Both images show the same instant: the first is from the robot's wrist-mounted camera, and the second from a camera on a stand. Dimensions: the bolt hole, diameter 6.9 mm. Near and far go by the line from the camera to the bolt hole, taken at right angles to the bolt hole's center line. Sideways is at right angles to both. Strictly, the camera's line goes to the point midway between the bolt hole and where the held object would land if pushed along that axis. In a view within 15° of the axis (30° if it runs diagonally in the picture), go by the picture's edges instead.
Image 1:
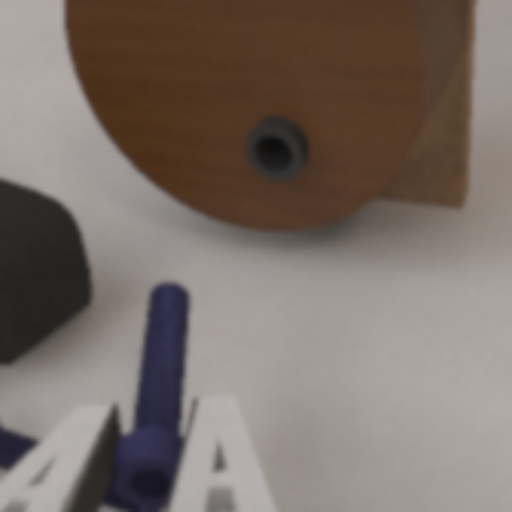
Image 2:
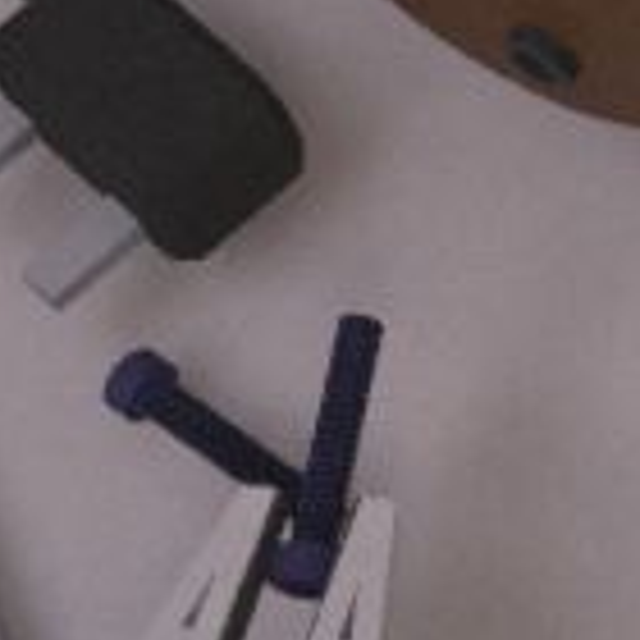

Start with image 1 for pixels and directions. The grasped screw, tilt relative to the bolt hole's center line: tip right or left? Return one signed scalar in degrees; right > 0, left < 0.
-18
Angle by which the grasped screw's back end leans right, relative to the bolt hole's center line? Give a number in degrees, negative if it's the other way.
18
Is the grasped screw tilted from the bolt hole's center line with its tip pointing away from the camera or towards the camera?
away
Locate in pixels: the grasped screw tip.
(169, 297)
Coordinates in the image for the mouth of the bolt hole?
(273, 153)
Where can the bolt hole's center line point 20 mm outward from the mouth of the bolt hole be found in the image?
(227, 215)
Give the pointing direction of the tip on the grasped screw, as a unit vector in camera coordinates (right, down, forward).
[-0.04, -0.66, 0.75]
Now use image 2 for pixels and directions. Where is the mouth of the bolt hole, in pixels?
(534, 67)
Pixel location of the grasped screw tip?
(362, 322)
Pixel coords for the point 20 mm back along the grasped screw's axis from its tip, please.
(329, 468)
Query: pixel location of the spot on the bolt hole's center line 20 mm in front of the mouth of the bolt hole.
(451, 186)
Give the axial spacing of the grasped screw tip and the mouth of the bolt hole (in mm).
41
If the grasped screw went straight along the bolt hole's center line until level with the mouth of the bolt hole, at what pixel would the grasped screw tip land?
(537, 70)
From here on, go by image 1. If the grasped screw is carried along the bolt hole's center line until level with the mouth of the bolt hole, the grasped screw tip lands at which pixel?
(275, 157)
